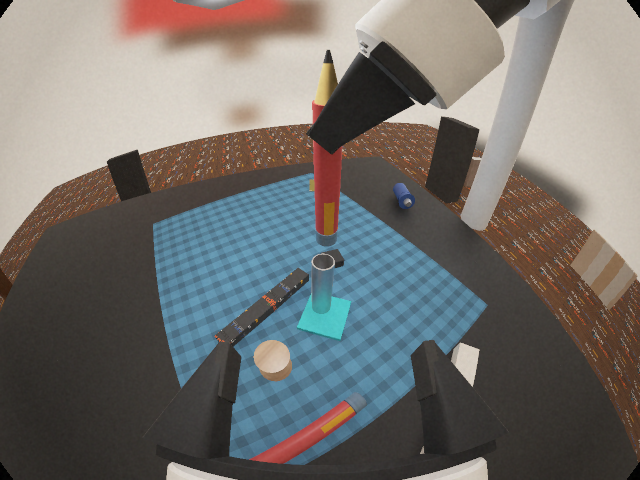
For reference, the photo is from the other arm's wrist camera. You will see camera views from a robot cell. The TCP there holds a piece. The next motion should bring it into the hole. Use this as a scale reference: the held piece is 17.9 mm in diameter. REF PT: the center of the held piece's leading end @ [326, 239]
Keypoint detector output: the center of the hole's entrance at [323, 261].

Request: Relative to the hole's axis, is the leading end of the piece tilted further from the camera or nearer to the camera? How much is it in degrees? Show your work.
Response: If it were straight, the piece would be seen about 50° from end-on
It's seen about 42° from end-on
Its upper end leans 50 - 42 = 8° nearer to the camera, so its leading end points further from the camera
So: 8° further
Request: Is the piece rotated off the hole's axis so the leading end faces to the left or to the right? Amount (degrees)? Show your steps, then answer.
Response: Leading end at [326, 239]
50 mm back along its center line: [327, 191]
If it were straight, that would be at [329, 186]
The difference has a component of 1.7 px to the left
At about 1.4 px/mm, that's 1.7 / 1.4 = 1.2 mm
Its upper end leans asin(1.2 / 50) = 1° that way, so its leading end points to the right
So: 1° right
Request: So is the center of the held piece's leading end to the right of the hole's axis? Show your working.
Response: Leading end at [326, 239], hole at [323, 261]
Gap along the axis ≈ 27.0 mm
Pushed straight in, it lands at [325, 261]
Its miss has a component of 2.1 px to the right
Scale that way ≈ 1.09 px/mm
Offset = 2.1 / 1.09 = 1.9 mm
So: yes
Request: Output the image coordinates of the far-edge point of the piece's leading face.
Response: [326, 232]
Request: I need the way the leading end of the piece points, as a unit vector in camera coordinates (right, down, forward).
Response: [0.01, 0.66, 0.75]
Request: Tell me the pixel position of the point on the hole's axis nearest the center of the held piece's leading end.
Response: [324, 239]
